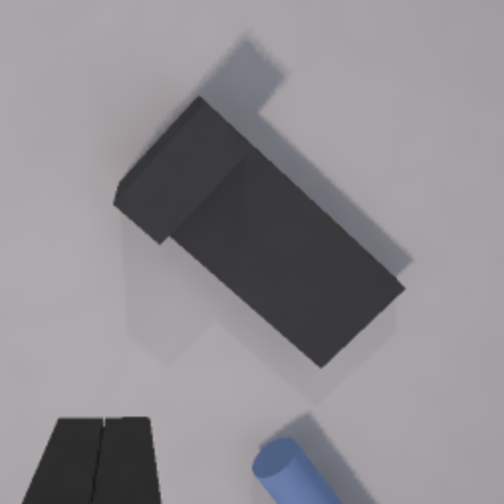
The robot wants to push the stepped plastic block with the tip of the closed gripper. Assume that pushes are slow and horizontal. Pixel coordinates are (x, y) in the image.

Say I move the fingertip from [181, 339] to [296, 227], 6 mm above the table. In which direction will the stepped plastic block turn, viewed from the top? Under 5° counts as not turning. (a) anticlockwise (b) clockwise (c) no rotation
a
